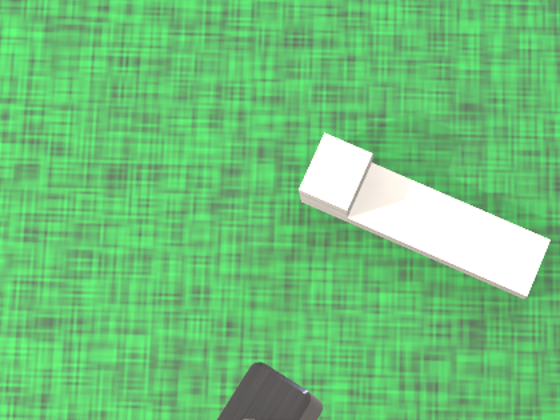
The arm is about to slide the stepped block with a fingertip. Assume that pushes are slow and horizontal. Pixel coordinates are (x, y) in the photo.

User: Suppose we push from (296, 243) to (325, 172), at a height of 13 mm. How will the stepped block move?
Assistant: It slides, and turns clockwise by about 15° (seen from above).
